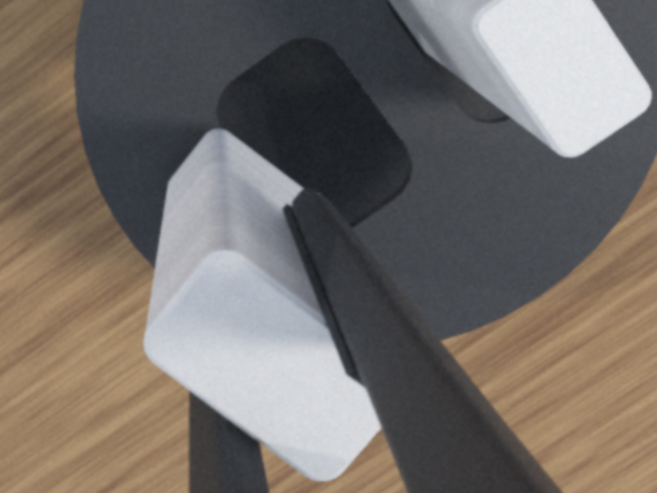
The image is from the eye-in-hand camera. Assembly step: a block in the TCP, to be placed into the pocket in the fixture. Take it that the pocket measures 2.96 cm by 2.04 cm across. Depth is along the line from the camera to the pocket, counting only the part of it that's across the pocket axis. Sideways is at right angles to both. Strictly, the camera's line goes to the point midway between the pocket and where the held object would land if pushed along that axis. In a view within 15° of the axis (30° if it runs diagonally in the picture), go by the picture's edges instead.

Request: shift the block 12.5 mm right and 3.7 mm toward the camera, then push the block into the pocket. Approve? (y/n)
No. Tilt the block's tail end 7° away from the camera, pivoting on its tip. Roll it 16° clockwise, as seen from its tail end. Then make that move, and guide it straight in.
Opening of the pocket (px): x=315, y=140
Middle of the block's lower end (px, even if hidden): x=248, y=201
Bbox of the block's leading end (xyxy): [166, 126, 331, 275]
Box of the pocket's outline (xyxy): [216, 38, 412, 237]
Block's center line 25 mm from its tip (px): x=257, y=258
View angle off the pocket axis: 21°
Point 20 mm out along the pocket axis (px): x=343, y=189
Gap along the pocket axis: 2.8 mm
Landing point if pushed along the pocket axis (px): x=246, y=194
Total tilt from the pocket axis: 7°
